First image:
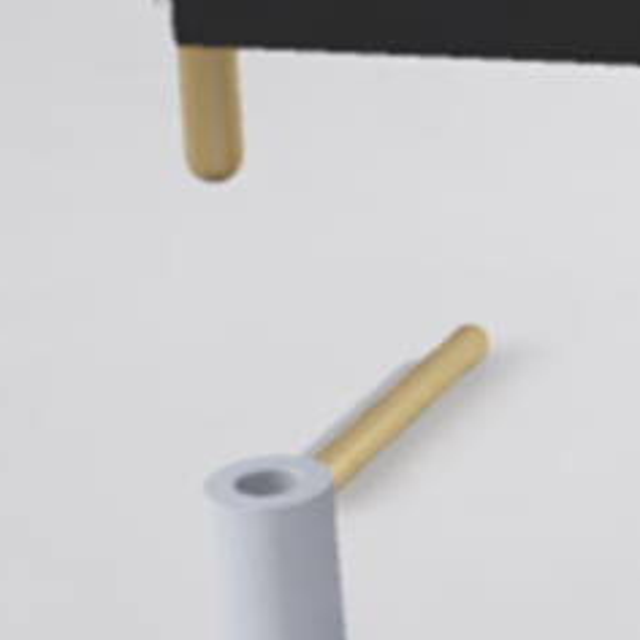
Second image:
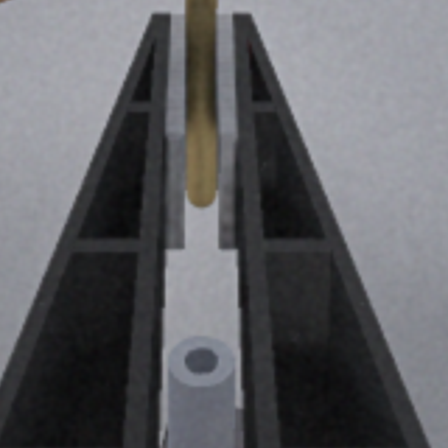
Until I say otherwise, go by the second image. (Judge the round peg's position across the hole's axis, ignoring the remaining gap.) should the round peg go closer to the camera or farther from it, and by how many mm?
closer to the camera, 2 mm

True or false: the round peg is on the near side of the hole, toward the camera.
False

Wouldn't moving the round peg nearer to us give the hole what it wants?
Yes
